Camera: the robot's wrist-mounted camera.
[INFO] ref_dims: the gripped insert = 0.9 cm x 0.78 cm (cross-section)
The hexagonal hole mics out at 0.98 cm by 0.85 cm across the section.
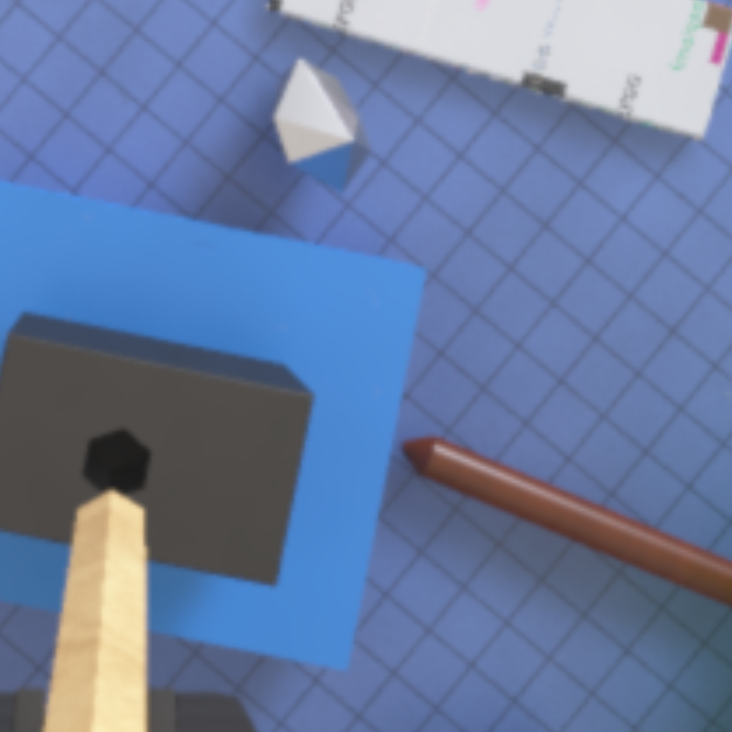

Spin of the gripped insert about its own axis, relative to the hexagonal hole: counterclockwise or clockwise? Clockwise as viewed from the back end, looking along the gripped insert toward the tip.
counterclockwise

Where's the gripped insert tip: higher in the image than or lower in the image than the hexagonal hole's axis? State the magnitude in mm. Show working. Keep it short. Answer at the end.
Tip at (111, 527), hexagonal hole at (116, 463)
Gap along the axis ≈ 23.5 mm
Pushed straight in, it lands at (111, 489)
Its miss has a component of 25.8 px down in the image
Scale that way ≈ 7.55 px/mm
Offset = 25.8 / 7.55 = 3.4 mm
=> lower, 3.4 mm

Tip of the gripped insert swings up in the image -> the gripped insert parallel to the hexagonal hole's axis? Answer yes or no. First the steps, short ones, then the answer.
Tip at (111, 527)
50 mm back along its center line: (99, 686)
If it were straight, that would be at (110, 651)
The difference has a component of 35.9 px down in the image
At about 11.66 px/mm, that's 35.9 / 11.66 = 3.1 mm
Its back end leans asin(3.1 / 50) = 4° that way, so its tip points up in the image
=> no
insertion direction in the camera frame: [-0.01, 0.02, 1.00]
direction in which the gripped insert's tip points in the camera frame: [0.01, -0.04, 1.00]
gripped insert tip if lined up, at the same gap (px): (117, 498)
